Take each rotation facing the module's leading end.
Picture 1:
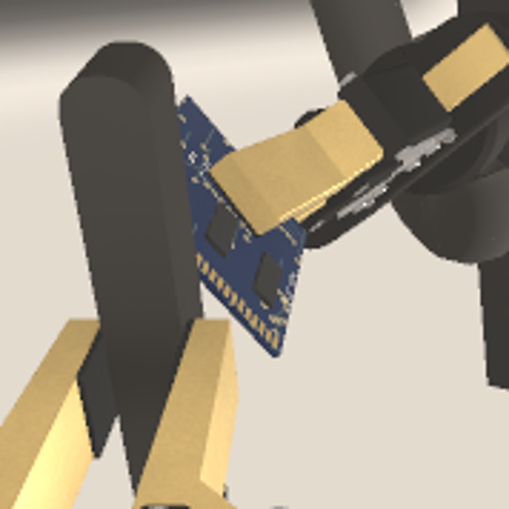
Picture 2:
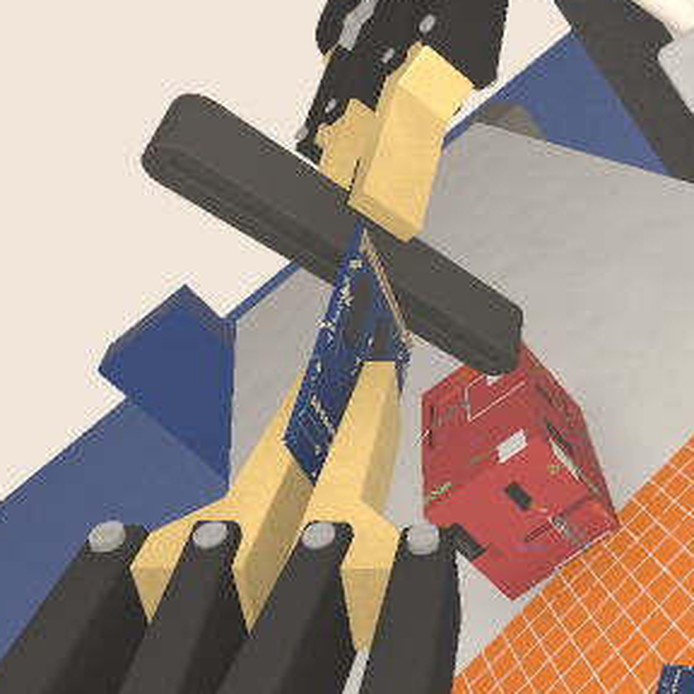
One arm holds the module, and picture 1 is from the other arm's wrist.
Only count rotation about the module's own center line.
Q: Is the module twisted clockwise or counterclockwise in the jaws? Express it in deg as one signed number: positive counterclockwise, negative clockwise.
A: -6
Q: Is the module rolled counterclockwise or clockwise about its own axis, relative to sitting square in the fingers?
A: Clockwise
